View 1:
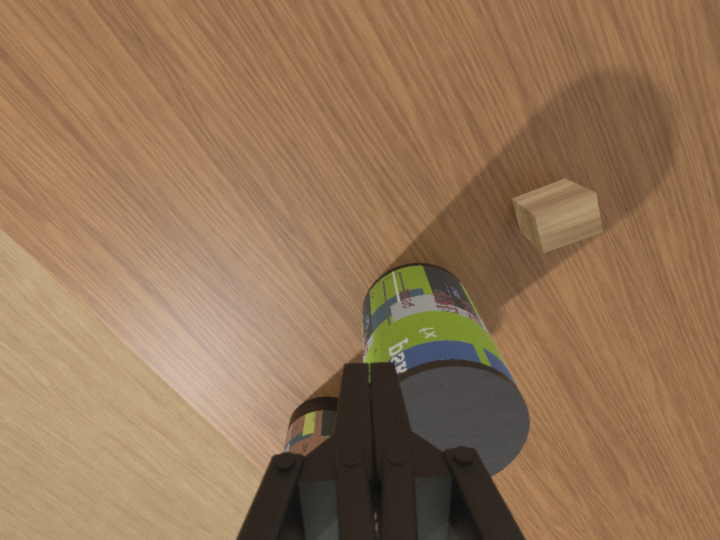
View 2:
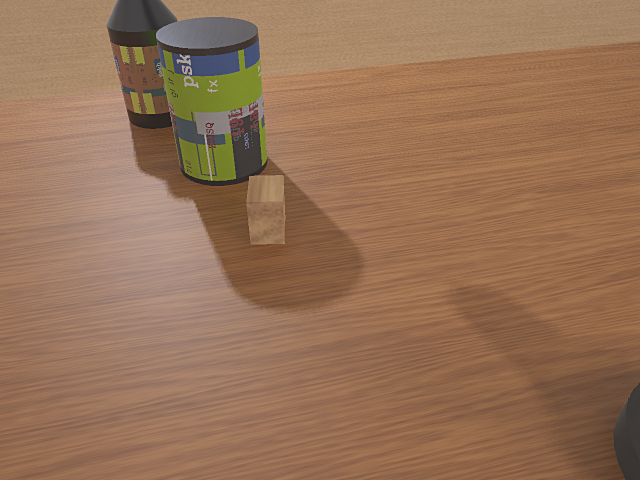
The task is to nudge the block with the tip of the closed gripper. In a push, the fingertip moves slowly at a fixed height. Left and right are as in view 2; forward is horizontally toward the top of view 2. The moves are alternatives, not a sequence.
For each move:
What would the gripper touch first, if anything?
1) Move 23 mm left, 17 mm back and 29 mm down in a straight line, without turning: Nothing
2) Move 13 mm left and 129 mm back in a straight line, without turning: Nothing
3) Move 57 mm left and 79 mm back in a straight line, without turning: Nothing
